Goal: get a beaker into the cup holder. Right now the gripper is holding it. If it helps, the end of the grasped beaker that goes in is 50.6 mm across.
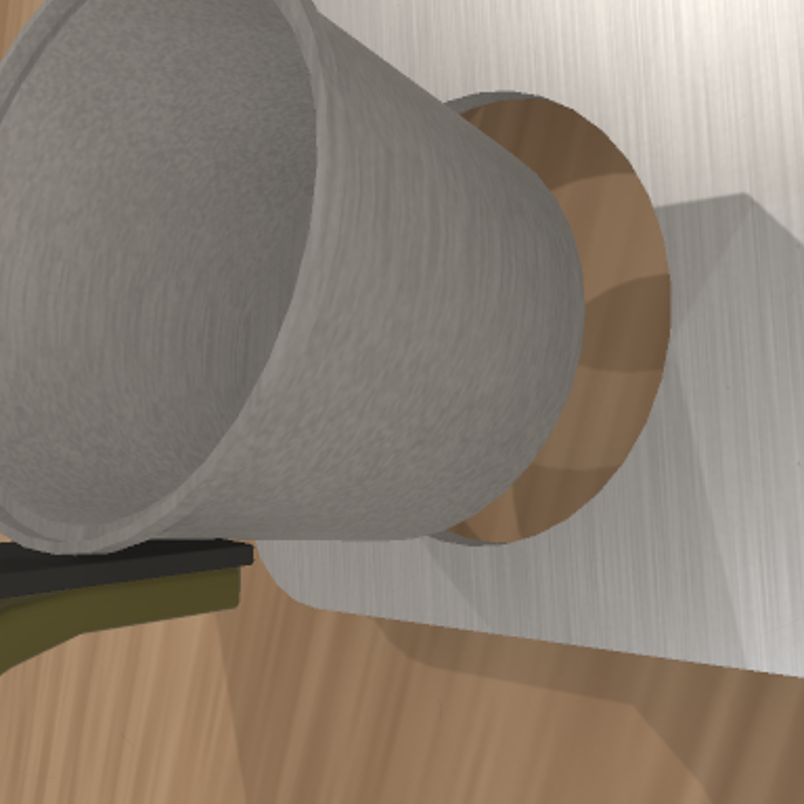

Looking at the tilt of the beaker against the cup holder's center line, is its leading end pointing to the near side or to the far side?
Far side

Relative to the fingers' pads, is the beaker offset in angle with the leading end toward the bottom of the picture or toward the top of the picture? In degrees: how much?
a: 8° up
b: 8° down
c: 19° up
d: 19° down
b

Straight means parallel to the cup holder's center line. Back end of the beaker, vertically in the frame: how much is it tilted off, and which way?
9°, up

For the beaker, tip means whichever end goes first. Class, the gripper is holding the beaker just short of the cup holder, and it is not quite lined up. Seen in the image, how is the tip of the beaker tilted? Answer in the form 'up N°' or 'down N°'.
down 9°

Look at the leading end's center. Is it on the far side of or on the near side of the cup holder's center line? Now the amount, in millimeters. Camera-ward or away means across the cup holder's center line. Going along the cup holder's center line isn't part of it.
3 mm to the near side

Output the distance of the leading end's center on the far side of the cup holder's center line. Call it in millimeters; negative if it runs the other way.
-3
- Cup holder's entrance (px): (458, 321)
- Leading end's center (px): (390, 333)
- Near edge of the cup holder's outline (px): (669, 333)
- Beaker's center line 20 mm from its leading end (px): (280, 298)
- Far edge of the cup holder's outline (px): (311, 312)
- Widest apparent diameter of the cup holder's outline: 456 px
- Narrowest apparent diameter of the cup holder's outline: 356 px
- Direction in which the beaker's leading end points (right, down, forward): [0.69, 0.15, 0.71]
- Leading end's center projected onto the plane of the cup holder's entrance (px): (474, 338)
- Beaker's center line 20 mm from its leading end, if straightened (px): (263, 326)
